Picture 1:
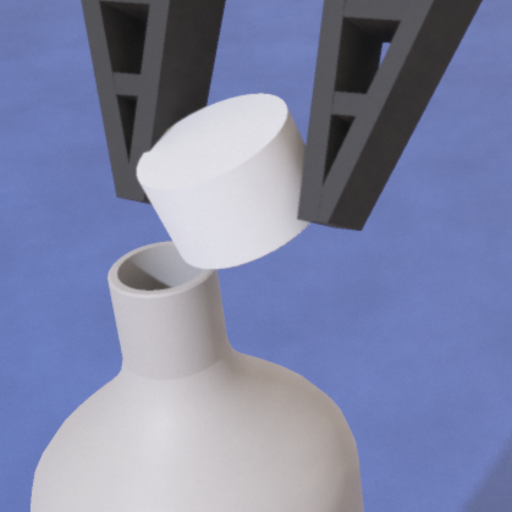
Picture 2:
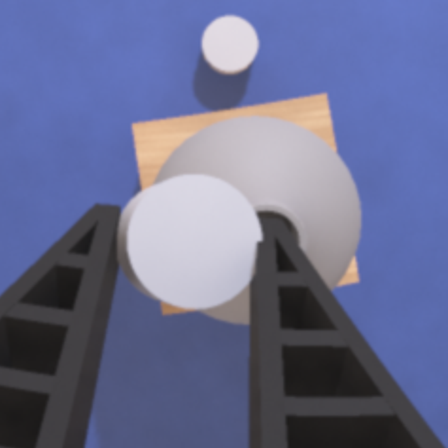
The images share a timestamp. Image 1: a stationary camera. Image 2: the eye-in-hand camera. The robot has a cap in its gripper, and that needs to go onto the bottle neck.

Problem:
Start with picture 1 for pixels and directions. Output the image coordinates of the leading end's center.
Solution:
(253, 219)
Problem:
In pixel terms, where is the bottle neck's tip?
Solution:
(161, 267)
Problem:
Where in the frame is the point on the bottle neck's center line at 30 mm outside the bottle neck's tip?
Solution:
(131, 88)
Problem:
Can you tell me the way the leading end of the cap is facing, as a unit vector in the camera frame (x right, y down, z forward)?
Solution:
[0.35, 0.81, 0.47]
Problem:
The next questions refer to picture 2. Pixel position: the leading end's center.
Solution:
(176, 242)
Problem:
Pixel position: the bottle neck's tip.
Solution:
(266, 243)
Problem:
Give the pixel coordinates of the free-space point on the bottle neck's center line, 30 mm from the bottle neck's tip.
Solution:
(279, 267)
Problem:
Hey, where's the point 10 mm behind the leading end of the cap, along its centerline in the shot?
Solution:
(189, 241)
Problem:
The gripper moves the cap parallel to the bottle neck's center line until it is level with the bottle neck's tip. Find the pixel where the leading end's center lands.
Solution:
(179, 235)
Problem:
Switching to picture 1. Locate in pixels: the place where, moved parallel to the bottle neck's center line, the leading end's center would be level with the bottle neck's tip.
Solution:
(261, 282)
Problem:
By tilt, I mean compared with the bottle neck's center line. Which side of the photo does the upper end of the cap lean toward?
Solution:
The left.
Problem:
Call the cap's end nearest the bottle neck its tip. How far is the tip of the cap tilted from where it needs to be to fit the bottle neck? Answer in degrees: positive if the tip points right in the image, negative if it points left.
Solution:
+18°
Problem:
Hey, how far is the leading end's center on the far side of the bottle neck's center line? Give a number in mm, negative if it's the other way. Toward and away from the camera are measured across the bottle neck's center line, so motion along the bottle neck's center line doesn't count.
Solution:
-9.4
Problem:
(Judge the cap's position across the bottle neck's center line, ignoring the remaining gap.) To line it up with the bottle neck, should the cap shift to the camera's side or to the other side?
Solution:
the other side
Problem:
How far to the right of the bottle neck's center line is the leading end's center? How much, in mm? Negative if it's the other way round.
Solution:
+14.4
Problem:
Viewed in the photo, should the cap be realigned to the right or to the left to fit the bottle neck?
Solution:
Left
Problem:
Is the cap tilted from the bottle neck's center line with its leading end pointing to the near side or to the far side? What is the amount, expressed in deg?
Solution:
0 deg
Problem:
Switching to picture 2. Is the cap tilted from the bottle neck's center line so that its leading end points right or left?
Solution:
left
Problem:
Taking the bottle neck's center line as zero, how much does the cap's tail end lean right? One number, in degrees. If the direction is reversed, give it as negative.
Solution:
+15
